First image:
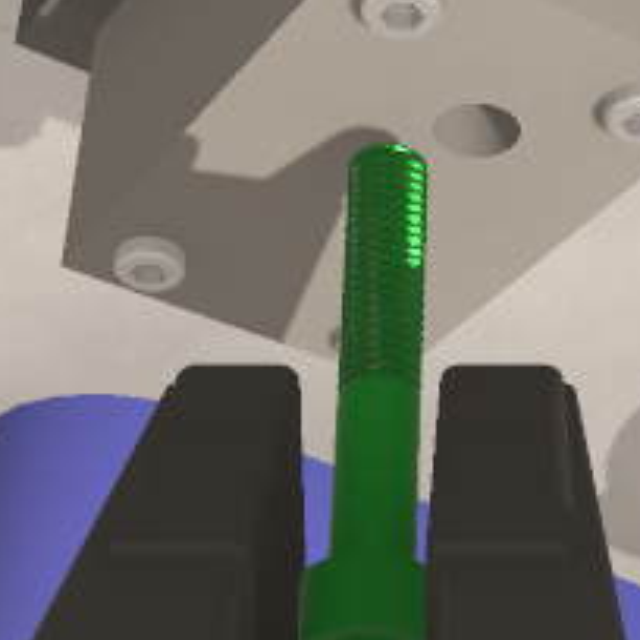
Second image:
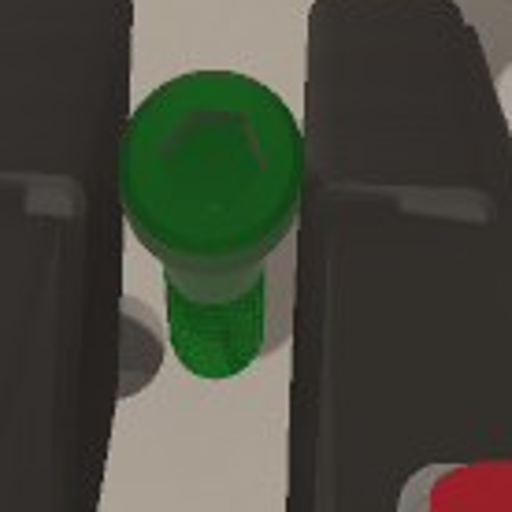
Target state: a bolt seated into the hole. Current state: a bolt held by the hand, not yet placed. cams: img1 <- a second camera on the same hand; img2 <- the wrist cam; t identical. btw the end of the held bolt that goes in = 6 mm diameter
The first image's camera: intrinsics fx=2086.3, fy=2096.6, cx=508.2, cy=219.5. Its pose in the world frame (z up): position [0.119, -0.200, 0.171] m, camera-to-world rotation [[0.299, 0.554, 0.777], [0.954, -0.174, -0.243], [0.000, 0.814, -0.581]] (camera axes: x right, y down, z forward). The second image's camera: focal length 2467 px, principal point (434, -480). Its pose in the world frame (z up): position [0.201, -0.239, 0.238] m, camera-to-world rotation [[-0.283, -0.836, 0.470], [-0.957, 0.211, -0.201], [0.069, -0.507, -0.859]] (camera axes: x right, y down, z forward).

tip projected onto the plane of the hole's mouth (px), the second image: (217, 342)
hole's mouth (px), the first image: (476, 131)
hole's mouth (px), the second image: (113, 346)
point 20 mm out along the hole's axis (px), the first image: (474, 357)
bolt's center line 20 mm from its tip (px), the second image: (214, 252)
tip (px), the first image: (388, 165)
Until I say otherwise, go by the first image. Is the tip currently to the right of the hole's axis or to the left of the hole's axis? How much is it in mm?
6.6 mm left
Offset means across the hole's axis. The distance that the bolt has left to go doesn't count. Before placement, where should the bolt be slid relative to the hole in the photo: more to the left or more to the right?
It should be slid more to the right.
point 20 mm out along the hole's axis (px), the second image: (98, 269)
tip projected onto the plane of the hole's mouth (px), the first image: (390, 134)
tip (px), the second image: (216, 332)
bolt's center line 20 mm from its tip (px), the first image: (379, 397)
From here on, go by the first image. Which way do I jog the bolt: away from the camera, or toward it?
toward
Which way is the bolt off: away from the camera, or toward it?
away
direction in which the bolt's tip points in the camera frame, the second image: [-0.07, 0.51, 0.86]
